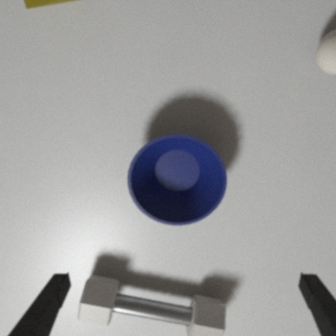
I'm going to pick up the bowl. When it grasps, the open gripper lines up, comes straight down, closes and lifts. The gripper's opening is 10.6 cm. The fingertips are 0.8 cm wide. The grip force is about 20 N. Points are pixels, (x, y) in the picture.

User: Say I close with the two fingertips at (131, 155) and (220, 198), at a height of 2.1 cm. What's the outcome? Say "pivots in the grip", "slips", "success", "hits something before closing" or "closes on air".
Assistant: success
